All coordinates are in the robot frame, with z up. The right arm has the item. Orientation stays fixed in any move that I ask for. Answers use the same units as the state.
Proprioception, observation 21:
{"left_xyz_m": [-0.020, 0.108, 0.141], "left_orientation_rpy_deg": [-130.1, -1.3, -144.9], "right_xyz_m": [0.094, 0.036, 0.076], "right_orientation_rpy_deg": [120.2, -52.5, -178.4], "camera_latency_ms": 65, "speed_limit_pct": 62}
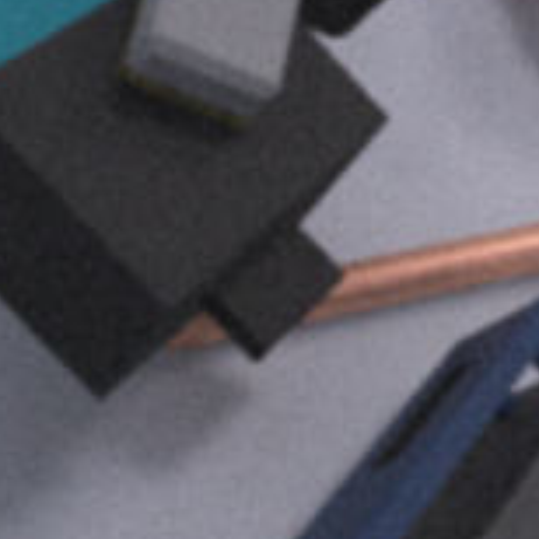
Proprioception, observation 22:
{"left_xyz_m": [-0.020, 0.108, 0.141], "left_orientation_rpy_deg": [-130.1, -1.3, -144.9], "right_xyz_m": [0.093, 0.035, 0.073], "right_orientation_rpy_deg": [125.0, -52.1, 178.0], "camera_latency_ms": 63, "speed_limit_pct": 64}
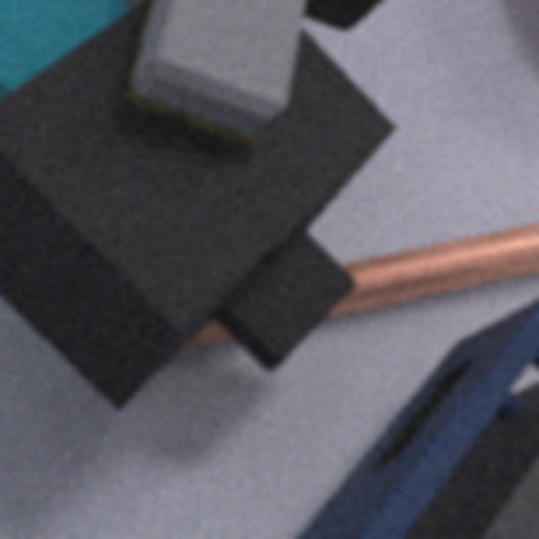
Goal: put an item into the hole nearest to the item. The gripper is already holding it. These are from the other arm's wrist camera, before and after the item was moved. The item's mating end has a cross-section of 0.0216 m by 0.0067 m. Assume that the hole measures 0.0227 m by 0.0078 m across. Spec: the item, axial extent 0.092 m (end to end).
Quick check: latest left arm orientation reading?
[-130.1, -1.3, -144.9]
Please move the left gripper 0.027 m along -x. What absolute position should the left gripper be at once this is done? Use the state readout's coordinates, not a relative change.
[-0.047, 0.108, 0.141]
